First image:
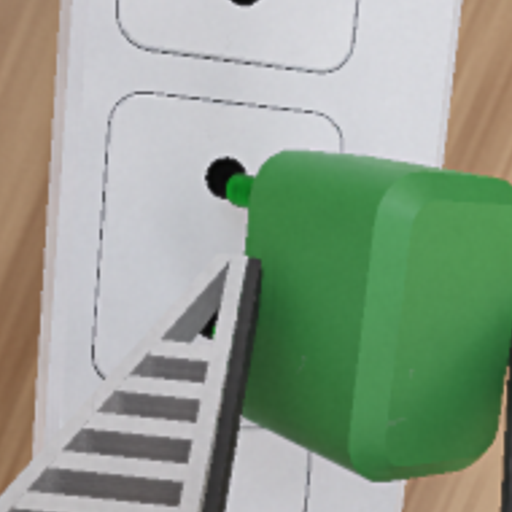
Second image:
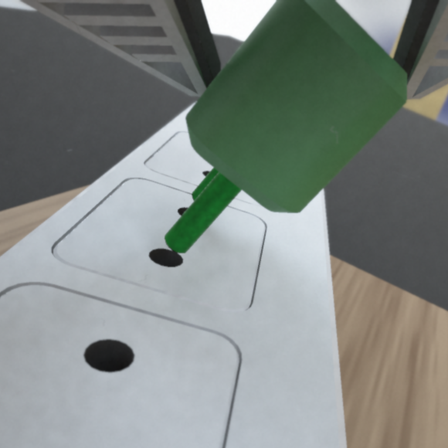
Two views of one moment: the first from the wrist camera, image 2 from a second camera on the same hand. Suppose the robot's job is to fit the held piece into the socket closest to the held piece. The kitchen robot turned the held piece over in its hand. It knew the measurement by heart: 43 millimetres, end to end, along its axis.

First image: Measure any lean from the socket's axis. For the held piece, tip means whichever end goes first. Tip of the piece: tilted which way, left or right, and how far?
21° to the left

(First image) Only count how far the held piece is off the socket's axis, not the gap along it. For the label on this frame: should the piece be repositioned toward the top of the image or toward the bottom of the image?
Top

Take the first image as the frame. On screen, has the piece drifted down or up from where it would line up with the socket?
Down

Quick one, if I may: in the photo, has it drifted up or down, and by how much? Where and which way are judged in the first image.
Down, 1.2 mm

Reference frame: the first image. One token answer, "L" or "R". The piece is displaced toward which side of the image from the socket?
R

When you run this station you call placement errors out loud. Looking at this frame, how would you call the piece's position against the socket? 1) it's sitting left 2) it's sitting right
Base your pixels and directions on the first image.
2

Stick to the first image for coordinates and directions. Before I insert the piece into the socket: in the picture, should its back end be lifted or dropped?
Lifted

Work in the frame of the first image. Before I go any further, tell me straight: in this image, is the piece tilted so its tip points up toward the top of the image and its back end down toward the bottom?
Yes

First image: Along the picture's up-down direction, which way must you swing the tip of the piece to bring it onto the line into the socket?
Downward
